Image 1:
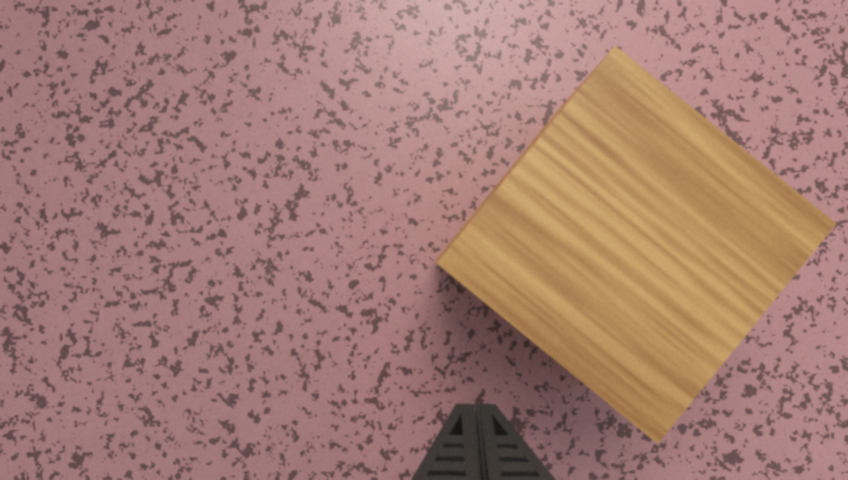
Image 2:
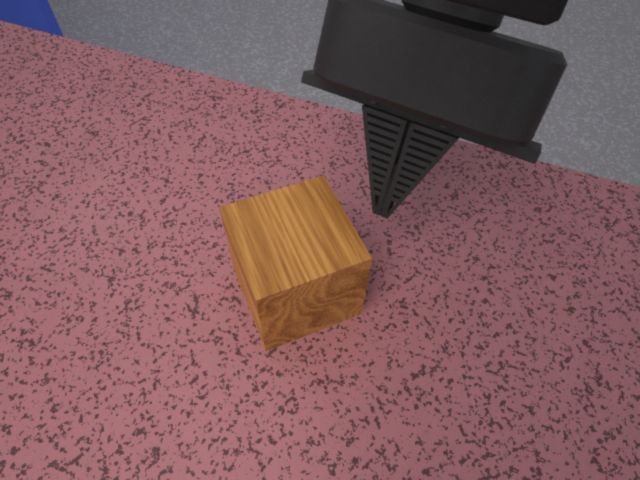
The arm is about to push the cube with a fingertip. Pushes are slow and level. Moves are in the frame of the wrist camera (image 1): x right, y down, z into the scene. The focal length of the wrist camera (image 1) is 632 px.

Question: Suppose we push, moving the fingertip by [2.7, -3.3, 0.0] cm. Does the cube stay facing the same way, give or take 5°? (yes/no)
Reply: yes

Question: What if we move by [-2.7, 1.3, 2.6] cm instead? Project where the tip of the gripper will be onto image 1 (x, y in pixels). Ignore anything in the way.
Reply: [365, 442]
